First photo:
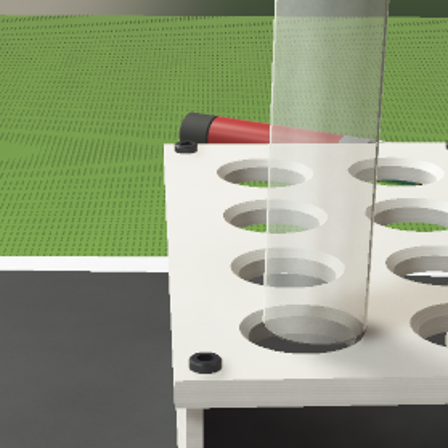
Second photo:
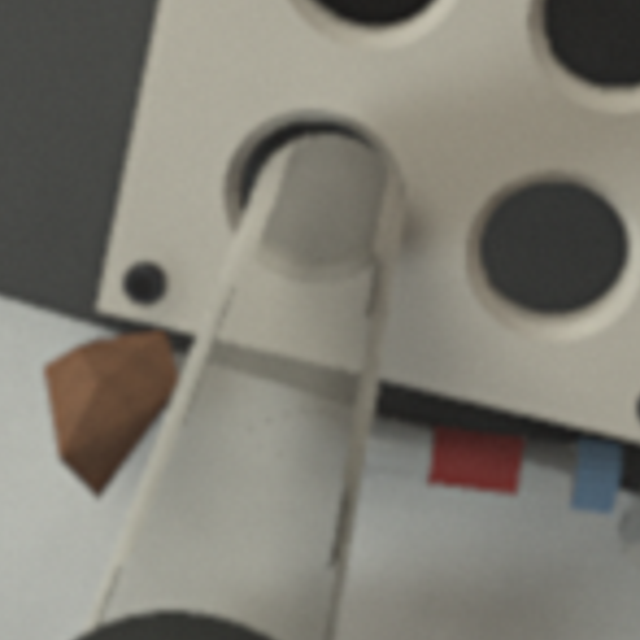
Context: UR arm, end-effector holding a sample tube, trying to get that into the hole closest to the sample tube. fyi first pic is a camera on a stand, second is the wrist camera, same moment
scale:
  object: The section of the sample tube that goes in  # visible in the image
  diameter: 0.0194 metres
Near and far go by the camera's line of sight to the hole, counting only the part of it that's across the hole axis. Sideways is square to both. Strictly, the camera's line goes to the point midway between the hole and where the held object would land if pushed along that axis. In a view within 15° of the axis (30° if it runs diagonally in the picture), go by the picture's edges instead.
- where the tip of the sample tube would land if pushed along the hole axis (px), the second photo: (331, 203)
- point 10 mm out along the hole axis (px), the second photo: (305, 220)
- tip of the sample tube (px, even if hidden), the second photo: (330, 204)
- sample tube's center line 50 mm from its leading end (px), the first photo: (328, 64)
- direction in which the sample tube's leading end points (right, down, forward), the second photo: [0.00, -0.36, 0.93]
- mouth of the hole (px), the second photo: (314, 197)
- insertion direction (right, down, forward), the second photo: [0.00, -0.30, 0.95]
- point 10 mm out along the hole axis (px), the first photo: (303, 278)
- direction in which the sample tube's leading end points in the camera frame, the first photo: [-0.03, 0.91, 0.42]
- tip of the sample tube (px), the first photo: (314, 325)
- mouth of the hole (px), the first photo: (302, 328)
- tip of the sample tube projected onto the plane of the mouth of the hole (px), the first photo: (314, 328)
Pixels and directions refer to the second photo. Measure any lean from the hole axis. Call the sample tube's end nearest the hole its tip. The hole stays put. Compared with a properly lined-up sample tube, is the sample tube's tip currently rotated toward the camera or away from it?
The tip is rotated 3.2° toward the camera.
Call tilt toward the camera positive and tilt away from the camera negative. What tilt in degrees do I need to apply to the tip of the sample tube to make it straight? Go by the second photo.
-3.2°
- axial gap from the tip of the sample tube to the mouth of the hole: 0.7 mm
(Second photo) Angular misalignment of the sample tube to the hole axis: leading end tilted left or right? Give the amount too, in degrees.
left, 1.2°
